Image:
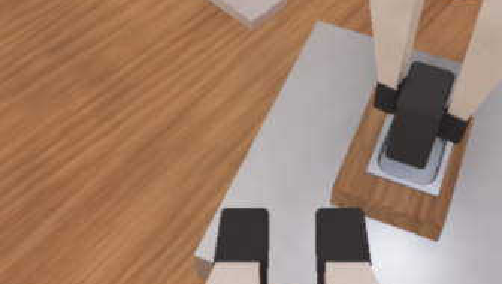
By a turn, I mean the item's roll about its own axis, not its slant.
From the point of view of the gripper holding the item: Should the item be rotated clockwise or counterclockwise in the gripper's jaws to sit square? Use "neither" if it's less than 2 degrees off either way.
Clockwise
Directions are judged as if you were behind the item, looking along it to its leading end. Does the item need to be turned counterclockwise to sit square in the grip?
No
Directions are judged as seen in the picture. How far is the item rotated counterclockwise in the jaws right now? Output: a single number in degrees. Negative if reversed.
9
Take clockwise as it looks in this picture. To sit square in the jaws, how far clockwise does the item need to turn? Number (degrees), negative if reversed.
9
